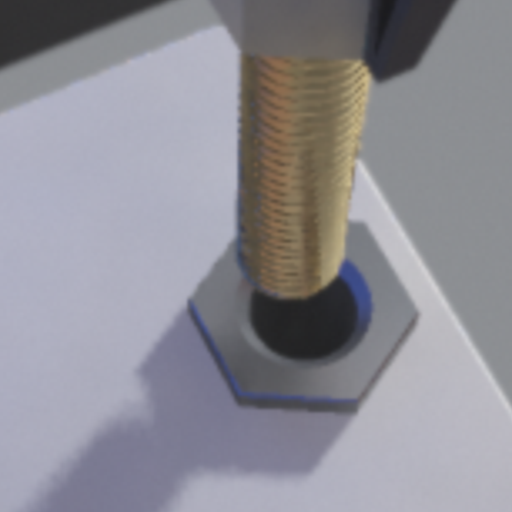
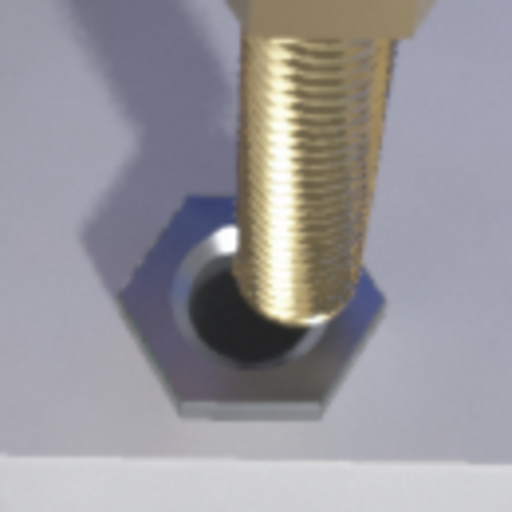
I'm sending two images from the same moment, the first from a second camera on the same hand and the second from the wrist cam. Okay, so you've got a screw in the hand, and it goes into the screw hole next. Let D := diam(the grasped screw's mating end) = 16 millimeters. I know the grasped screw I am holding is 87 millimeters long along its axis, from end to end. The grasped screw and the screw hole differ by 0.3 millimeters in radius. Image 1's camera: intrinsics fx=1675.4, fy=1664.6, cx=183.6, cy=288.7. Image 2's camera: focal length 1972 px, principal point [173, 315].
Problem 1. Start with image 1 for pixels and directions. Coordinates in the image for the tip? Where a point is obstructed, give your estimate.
[288, 253]

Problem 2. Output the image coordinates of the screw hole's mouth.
[303, 305]

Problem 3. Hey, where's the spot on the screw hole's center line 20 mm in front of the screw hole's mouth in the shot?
[310, 245]

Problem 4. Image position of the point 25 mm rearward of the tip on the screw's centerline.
[295, 169]

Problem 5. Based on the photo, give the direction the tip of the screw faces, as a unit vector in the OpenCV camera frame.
[0.02, 0.43, 0.90]

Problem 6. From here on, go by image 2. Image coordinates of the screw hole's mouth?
[251, 297]

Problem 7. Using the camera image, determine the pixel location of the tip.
[297, 270]

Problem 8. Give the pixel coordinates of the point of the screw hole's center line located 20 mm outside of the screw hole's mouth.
[255, 224]

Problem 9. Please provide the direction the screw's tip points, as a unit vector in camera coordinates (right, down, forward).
[0.02, 0.43, 0.90]

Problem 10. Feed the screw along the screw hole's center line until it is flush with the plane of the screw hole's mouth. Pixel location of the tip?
[294, 297]

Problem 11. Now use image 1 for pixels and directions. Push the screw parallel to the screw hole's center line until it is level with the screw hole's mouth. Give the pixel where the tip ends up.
[286, 275]
